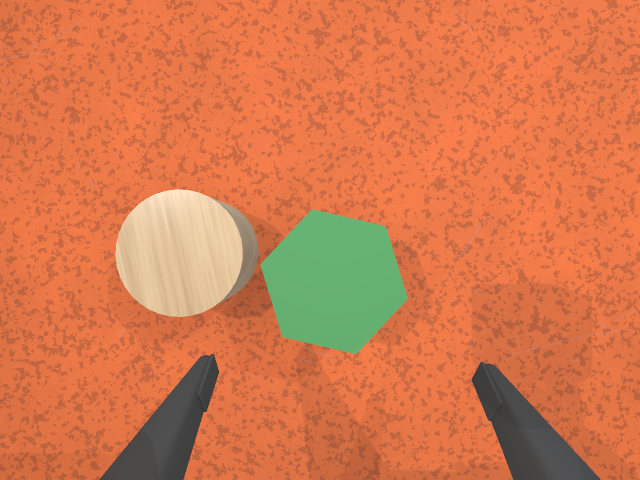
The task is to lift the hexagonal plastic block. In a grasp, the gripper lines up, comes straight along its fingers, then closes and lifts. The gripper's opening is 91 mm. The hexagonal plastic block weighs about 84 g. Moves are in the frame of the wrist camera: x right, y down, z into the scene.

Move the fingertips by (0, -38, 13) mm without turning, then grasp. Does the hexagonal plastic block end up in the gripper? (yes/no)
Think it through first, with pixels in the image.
Open fingertips: (228, 253) and (459, 259)
Their height above the table: 40 mm
Way in: clear.
The fingers overlap it by 7 mm from their tips.
Width at the pads: 53 mm
Once gripped, the pads press on it about 10° from head-on.
Weight: about 84 g
Center of mass: (332, 275)
The pads can hold that.
Answer: yes

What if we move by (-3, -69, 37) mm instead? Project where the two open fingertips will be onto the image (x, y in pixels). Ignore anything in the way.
(238, 185) and (429, 191)

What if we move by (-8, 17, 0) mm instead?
(195, 411) and (454, 419)

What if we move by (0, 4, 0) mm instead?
(217, 374) and (475, 382)
